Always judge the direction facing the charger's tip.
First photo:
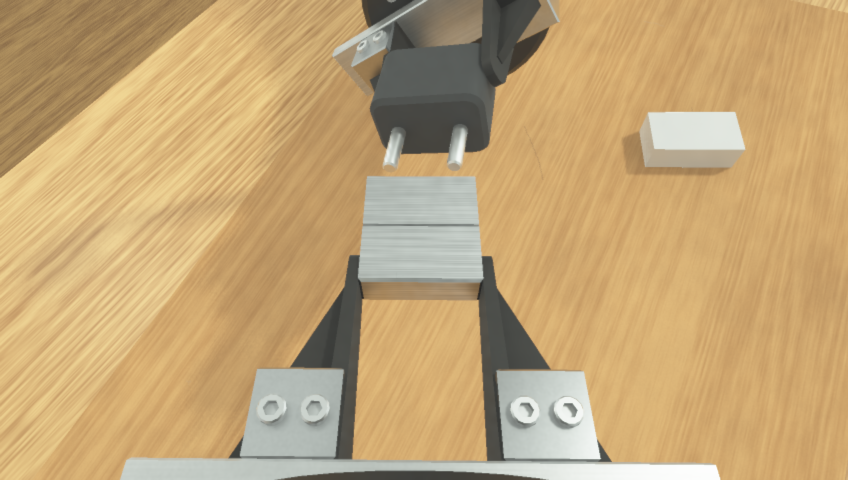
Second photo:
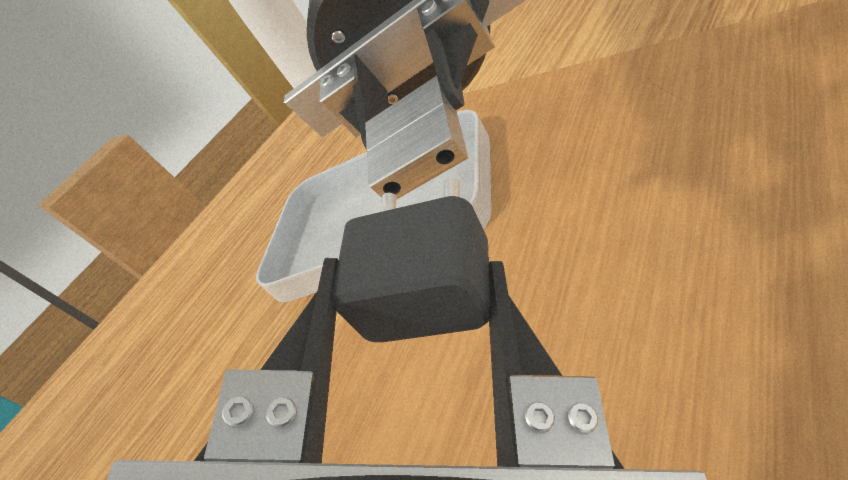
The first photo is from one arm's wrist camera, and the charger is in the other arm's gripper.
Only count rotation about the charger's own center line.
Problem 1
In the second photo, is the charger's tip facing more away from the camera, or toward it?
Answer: Away
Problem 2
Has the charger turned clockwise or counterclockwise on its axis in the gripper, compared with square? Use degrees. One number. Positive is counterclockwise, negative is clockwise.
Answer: -23
